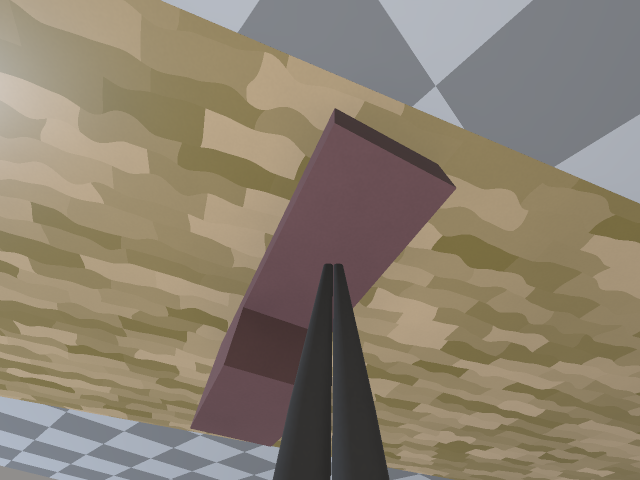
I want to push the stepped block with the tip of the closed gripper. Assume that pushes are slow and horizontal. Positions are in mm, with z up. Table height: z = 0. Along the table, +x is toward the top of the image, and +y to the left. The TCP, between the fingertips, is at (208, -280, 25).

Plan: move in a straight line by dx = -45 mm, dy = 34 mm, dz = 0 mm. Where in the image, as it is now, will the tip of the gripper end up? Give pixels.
(239, 360)

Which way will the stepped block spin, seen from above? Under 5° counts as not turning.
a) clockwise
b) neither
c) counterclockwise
c

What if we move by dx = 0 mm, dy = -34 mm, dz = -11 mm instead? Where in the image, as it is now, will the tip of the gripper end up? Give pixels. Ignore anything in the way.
(445, 253)

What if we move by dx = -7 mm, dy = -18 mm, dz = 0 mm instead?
(394, 294)
